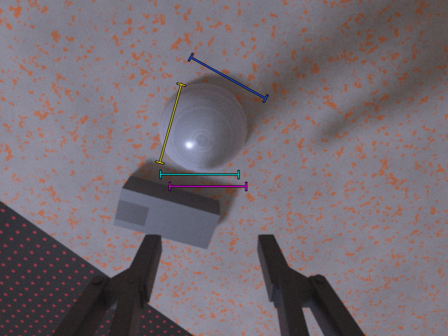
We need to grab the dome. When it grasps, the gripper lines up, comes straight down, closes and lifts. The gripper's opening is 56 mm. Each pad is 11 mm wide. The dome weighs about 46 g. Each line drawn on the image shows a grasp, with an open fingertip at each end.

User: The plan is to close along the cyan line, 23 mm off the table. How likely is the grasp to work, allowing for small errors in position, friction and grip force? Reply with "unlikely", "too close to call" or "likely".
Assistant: unlikely
